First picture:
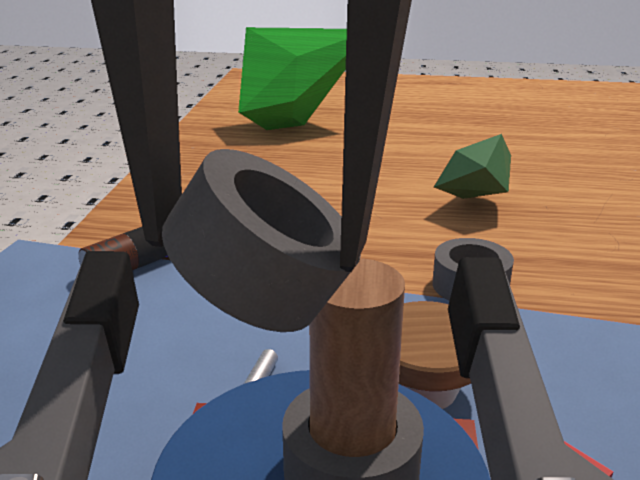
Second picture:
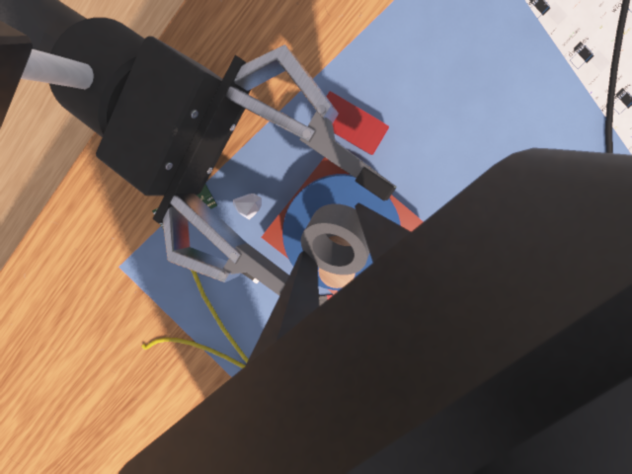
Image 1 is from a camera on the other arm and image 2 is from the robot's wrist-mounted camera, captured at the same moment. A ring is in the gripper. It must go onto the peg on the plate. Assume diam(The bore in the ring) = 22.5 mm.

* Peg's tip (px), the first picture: (356, 281)
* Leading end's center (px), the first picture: (241, 268)
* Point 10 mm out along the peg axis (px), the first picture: (357, 242)
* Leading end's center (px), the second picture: (342, 230)
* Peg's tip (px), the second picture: (336, 271)
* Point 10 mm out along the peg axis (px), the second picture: (336, 276)
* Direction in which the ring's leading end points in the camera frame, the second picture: [0.35, -0.65, 0.68]
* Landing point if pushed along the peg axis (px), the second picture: (342, 226)
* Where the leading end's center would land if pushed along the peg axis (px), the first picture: (244, 313)
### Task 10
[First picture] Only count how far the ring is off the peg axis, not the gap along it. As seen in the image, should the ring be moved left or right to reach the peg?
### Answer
Right
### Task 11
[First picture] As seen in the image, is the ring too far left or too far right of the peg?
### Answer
Too far left
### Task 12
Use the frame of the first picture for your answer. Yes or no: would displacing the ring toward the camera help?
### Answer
No
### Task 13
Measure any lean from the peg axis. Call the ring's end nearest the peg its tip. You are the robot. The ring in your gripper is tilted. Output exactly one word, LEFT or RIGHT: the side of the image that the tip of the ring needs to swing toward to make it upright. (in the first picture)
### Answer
RIGHT
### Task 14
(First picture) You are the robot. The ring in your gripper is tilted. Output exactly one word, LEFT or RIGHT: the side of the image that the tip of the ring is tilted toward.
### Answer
LEFT
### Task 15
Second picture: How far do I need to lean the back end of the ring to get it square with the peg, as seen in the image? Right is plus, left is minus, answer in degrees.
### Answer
19.0°
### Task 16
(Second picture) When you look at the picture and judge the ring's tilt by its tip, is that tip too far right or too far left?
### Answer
The tip is too far right.
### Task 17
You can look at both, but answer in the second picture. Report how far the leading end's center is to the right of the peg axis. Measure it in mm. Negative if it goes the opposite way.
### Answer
3.9
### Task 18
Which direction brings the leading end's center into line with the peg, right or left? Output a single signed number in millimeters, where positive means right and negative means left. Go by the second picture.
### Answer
-3.9
